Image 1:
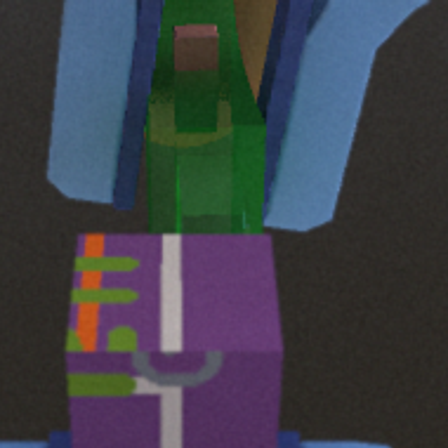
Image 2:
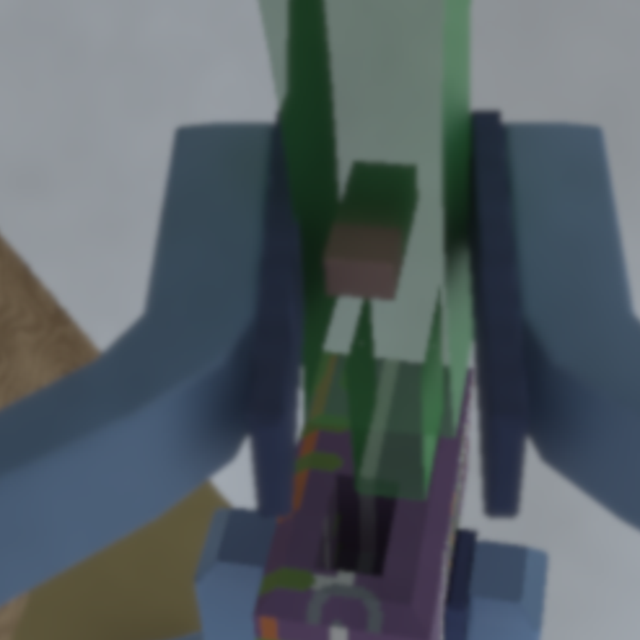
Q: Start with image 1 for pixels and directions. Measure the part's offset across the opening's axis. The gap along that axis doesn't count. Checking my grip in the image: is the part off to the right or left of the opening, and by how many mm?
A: Right, 3.2 mm
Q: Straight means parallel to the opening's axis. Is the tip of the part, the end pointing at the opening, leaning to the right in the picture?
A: Yes
